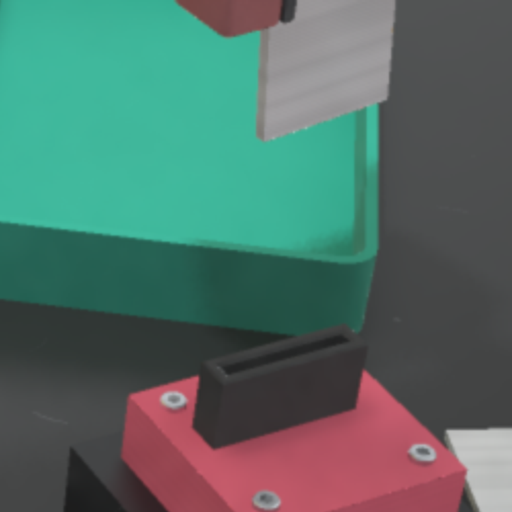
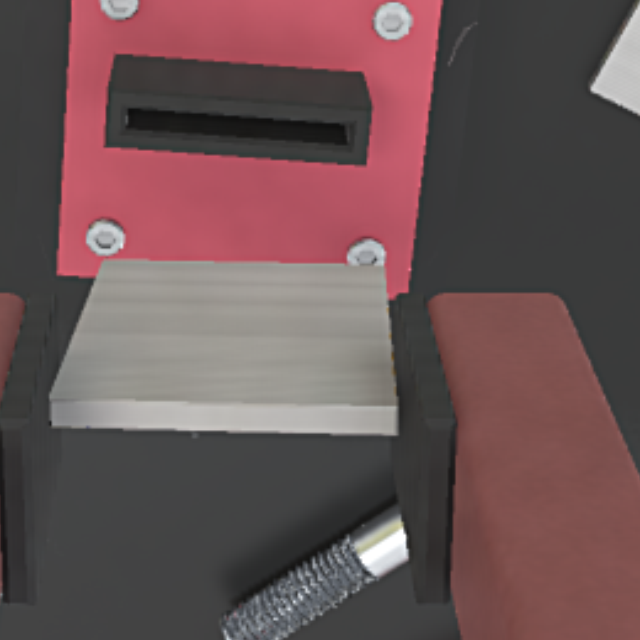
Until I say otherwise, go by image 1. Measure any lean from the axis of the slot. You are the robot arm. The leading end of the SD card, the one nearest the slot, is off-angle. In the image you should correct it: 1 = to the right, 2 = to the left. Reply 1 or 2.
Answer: 2
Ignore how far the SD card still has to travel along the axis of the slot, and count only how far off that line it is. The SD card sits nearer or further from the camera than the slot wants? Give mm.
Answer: Further, 1.0 mm.
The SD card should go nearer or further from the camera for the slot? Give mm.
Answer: Nearer, 1.0 mm.
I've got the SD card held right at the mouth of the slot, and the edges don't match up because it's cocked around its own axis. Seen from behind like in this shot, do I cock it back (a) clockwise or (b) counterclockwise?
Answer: a
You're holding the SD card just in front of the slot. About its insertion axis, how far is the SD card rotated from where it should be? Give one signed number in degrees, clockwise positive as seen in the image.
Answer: -4°
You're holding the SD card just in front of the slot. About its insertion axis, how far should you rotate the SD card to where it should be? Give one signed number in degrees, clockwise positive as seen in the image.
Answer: +4°
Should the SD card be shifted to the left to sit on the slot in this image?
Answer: No
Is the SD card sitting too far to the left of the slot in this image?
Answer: Yes
